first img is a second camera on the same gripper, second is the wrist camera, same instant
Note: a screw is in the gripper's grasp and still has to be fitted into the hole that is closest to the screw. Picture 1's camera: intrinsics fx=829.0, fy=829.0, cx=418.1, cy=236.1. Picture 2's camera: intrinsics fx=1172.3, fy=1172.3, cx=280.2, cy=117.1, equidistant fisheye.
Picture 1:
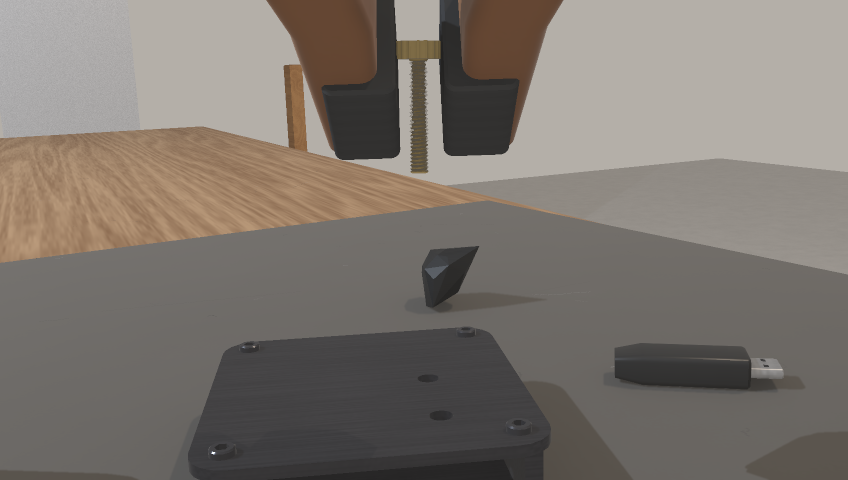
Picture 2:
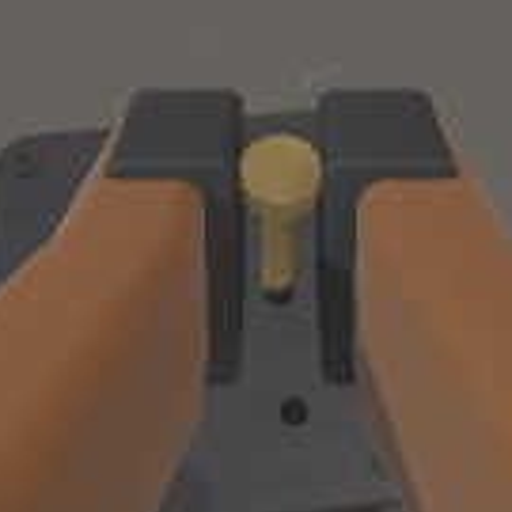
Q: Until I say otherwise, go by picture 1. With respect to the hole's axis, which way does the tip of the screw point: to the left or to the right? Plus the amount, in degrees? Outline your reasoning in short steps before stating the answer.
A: Tip at (419, 172)
20 mm back along its center line: (418, 43)
If it were straight, that would be at (414, 43)
The difference has a component of 3.5 px to the right
At about 6.49 px/mm, that's 3.5 / 6.49 = 0.5 mm
Its upper end leans asin(0.5 / 20) = 1° that way, so its tip points to the left
So: 1° left

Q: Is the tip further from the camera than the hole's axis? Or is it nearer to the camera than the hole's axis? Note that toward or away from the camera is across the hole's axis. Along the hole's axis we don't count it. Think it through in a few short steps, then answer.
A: Picture 1: tip at (419, 172), hole at (441, 415)
Picture 2: tip at (275, 278), hole at (293, 411)
Let g be the gap along the axis, d the offset away from picture 1's camera, and s the offset to the right in picture 1
s ≈ -2.3 mm
In picture 1 it looks 37.8 mm out along the axis: 0.92 g + 0.4 d = 37.8
In picture 2 it looks 13.2 mm out along the axis: 0.35 g + 0.94 d + 0.02 s = 13.2
Solving: g = 41.7 mm, d = -1.4 mm
So: Nearer

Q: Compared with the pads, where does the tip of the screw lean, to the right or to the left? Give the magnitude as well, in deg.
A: 2° left
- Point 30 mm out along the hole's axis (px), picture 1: (435, 243)
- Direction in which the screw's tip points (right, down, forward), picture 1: [0.01, 0.98, 0.20]
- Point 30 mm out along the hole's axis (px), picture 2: (296, 315)
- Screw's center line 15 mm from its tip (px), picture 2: (279, 201)
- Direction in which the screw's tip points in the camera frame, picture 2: [-0.03, 0.57, 0.82]
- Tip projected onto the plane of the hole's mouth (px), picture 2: (276, 421)
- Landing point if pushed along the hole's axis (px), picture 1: (427, 419)
